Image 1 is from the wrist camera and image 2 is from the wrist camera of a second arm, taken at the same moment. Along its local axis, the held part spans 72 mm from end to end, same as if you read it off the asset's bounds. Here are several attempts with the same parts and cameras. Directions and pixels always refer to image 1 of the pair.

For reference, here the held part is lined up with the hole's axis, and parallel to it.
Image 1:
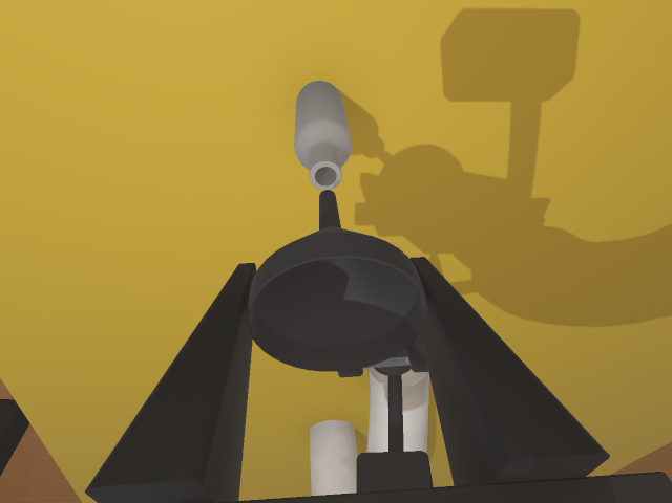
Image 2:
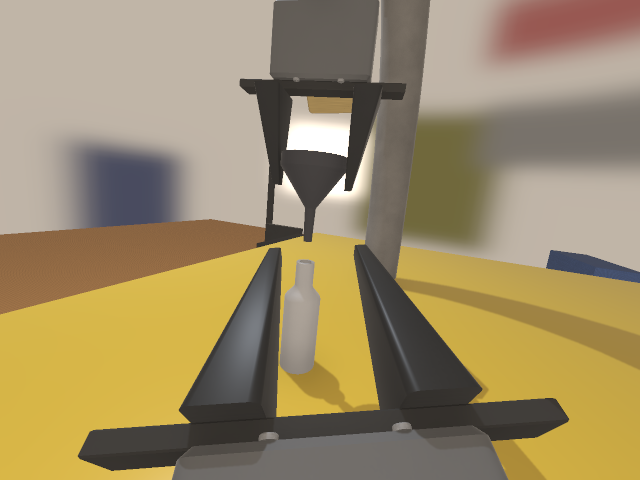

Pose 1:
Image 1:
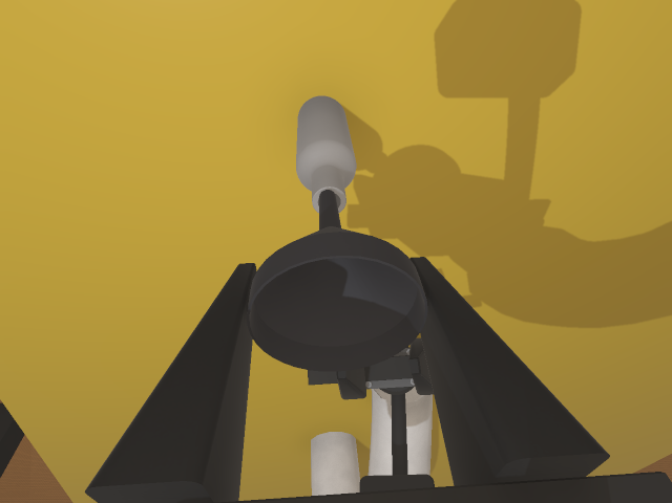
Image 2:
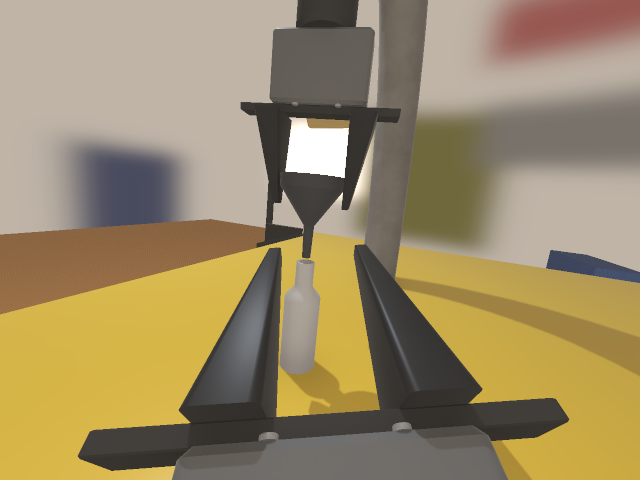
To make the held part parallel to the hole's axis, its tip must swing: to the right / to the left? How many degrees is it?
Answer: 0.0 degrees
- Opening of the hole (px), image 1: (329, 202)
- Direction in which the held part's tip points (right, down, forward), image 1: [-0.06, -0.65, 0.76]

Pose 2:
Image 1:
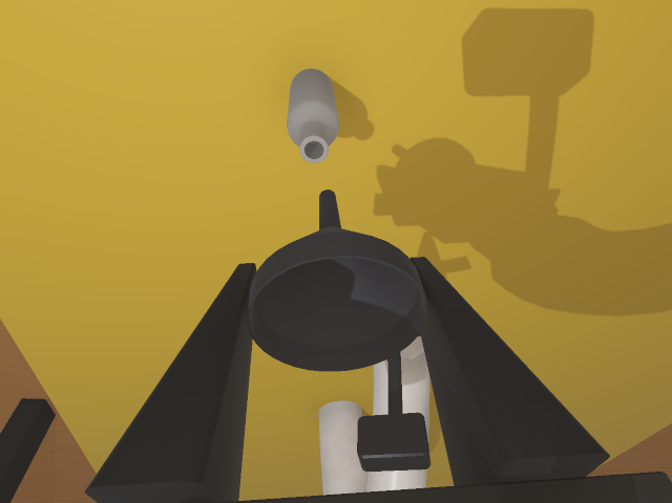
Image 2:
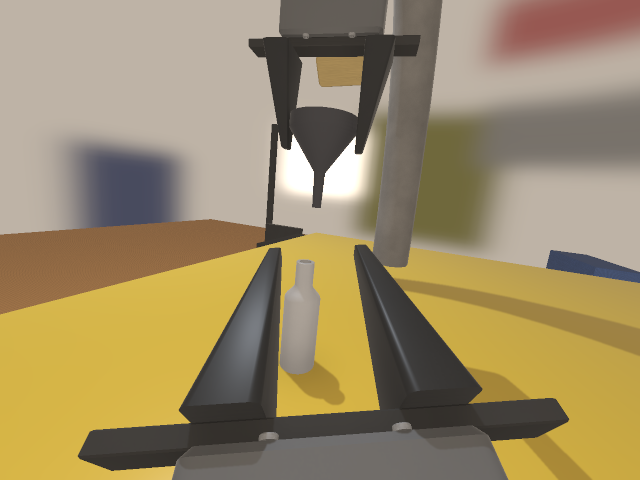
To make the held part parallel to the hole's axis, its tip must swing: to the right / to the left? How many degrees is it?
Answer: 0.0 degrees
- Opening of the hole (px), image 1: (314, 150)
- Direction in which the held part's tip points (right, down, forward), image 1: [-0.06, -0.65, 0.76]

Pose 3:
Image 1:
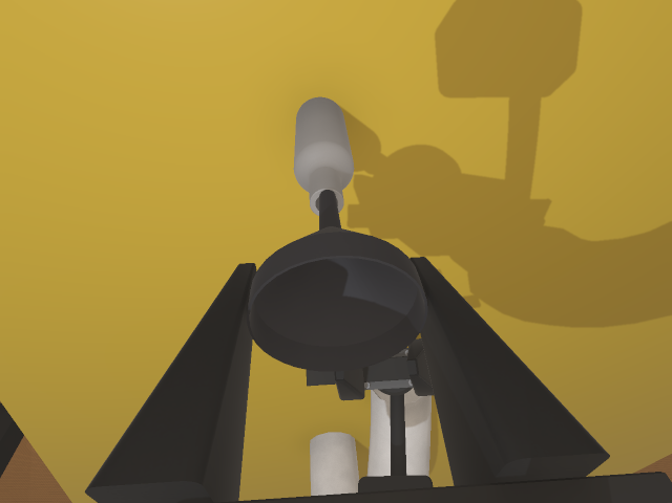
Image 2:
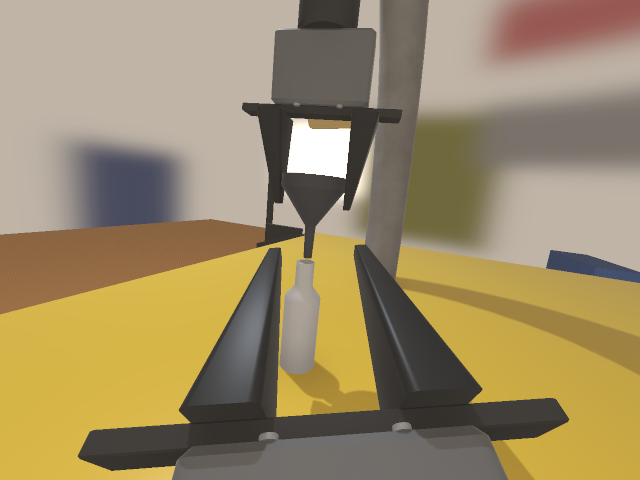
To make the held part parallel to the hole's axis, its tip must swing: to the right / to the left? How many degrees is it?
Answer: 0.0 degrees
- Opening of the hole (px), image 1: (326, 203)
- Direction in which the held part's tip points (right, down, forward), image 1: [-0.06, -0.65, 0.76]
